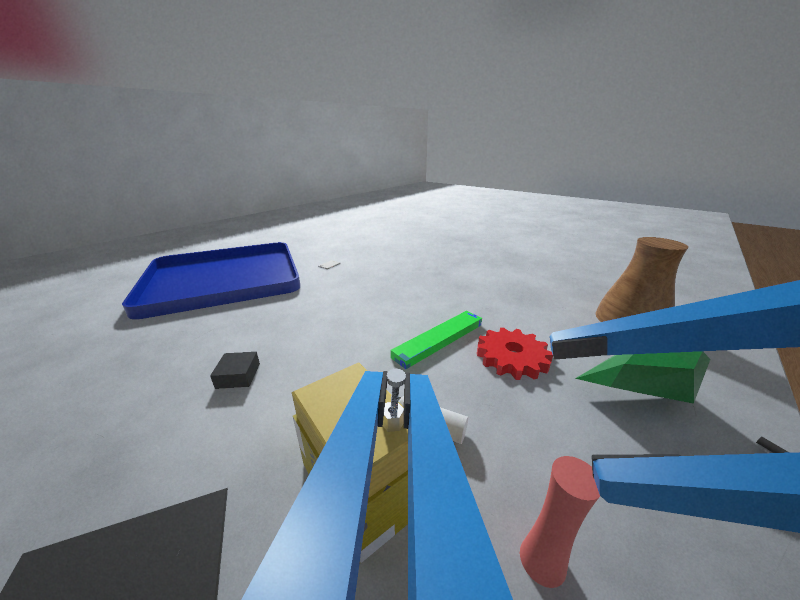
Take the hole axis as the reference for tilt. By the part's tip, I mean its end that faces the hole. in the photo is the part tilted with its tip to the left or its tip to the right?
left
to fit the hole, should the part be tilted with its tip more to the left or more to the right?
right
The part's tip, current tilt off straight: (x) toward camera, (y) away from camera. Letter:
y
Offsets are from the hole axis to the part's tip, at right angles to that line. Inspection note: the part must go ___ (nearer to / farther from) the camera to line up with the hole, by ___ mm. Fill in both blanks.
Farther from, 2.9 mm
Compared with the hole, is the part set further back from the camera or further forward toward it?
Further forward
